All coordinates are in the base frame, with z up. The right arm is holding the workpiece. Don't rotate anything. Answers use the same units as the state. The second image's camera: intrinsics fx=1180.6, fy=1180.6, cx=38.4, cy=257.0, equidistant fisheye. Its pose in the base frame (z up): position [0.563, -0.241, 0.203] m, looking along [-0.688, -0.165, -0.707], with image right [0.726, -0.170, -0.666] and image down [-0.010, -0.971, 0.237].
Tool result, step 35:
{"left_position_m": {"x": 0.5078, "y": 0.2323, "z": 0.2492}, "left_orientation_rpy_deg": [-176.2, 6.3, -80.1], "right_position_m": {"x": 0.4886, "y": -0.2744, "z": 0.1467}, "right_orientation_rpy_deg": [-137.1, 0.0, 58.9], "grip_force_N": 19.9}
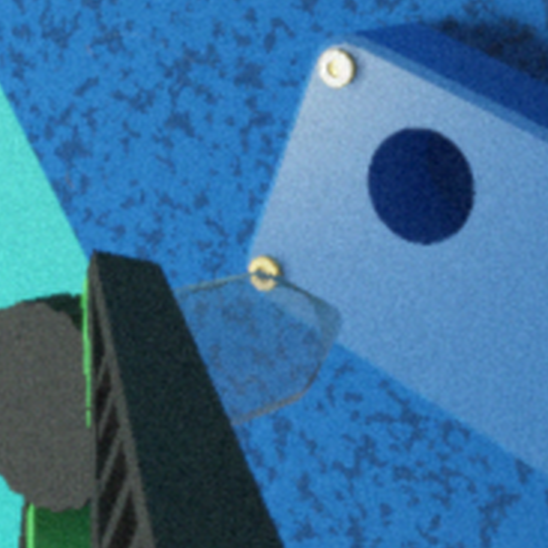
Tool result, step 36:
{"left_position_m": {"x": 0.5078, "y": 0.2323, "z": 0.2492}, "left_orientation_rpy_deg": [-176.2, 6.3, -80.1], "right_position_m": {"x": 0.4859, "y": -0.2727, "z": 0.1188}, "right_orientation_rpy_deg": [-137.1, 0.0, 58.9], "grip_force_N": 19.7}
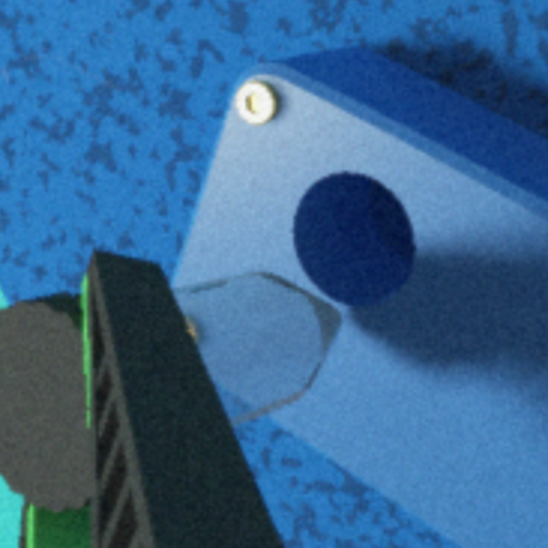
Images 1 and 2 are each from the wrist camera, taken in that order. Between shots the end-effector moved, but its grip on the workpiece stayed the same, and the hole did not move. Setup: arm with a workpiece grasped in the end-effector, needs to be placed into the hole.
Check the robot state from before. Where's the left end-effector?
{"x": 0.5078, "y": 0.2323, "z": 0.2492}
